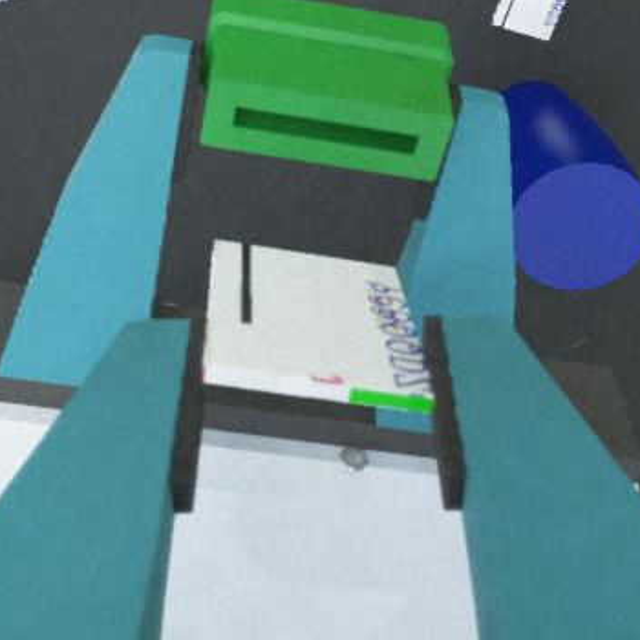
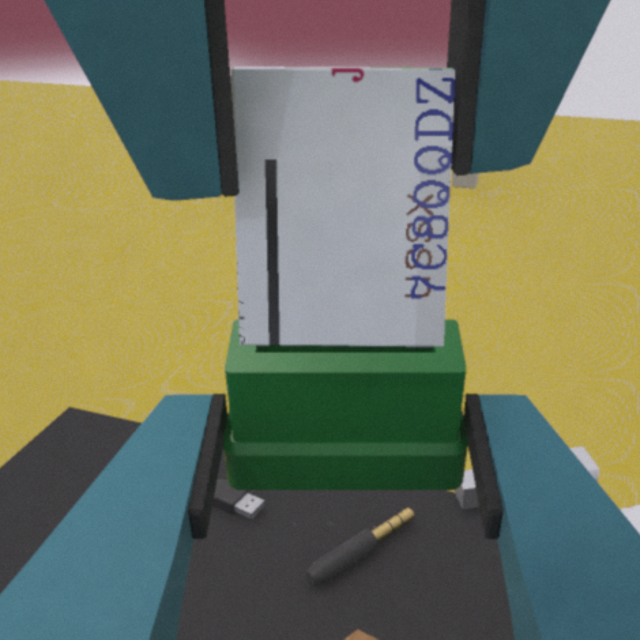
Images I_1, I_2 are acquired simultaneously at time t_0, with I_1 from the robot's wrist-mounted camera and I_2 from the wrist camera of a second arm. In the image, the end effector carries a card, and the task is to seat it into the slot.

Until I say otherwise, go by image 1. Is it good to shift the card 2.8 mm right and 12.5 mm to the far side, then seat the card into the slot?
Not yet. That move goes the wrong way. Tilt the card's rear end 4 degrees left and 19 degrees to the far side, pivoting on its leading end. Shift the card 2.8 mm right and 12.5 mm to the near side. Then slide it straight in.
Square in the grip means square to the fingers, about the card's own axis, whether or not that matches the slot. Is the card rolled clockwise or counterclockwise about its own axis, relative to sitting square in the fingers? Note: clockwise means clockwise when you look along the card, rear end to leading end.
Clockwise
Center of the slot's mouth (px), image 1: [326, 131]
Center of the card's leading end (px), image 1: [304, 260]
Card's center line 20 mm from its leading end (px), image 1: [313, 333]
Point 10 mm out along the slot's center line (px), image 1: [326, 177]
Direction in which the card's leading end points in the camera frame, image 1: [-0.06, -0.26, 0.96]
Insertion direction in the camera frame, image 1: [0.01, -0.55, 0.83]
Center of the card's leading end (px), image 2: [341, 342]
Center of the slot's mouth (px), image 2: [345, 344]
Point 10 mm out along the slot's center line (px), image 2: [345, 288]
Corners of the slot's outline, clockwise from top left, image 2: [257, 336], [433, 336], [435, 352], [255, 352]
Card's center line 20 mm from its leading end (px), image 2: [342, 176]
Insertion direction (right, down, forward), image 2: [0.00, 0.83, 0.55]
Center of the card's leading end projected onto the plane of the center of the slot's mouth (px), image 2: [341, 412]
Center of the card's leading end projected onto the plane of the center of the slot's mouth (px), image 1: [305, 203]
